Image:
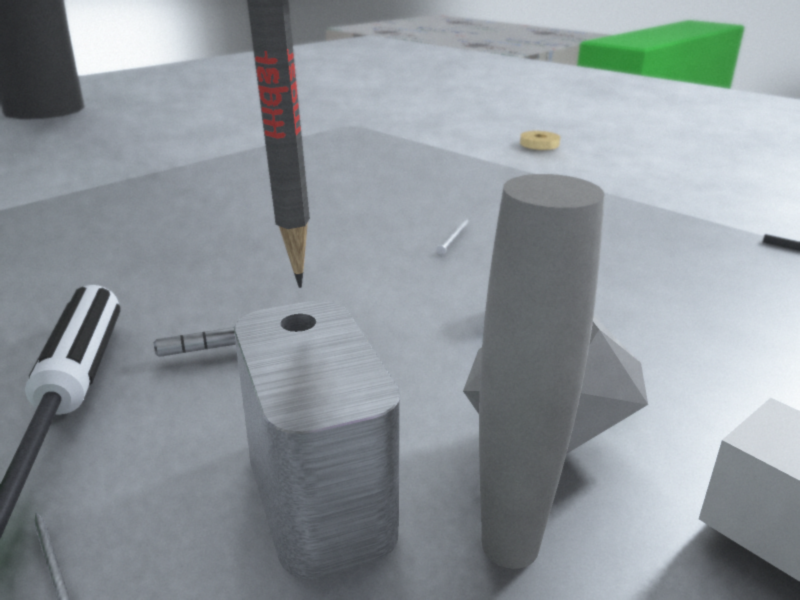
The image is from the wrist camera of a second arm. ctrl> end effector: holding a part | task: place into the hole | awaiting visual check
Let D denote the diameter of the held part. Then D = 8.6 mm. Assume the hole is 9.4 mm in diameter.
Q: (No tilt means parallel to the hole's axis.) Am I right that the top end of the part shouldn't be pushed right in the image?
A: No

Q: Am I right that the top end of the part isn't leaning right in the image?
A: Yes

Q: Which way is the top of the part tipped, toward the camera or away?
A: toward

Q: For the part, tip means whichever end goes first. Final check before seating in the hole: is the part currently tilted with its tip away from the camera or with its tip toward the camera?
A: It is tilted with its tip 3° away from the camera.

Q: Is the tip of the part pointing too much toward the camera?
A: No

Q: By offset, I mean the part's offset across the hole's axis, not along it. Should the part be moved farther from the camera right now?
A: No

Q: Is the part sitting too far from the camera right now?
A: Yes

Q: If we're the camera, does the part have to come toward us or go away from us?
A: toward us

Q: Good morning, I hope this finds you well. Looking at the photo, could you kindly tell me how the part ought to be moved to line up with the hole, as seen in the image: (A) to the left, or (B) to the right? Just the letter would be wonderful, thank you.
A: A

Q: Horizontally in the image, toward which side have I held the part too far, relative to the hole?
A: The right.
